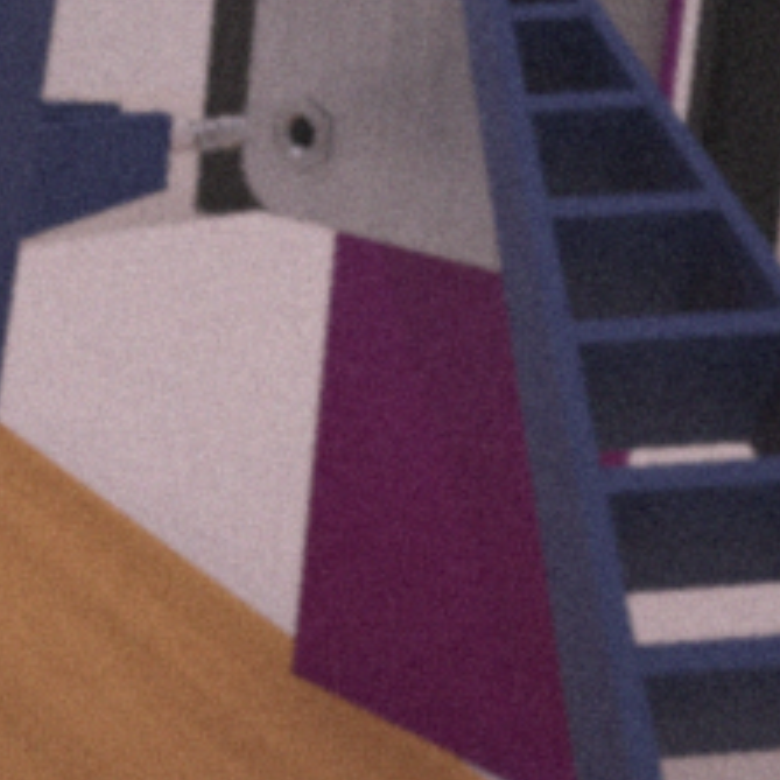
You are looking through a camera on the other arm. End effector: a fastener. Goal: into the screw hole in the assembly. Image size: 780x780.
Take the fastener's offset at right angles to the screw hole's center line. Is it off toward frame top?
Yes
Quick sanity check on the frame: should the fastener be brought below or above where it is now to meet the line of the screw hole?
Below
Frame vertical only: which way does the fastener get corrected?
Toward the bottom
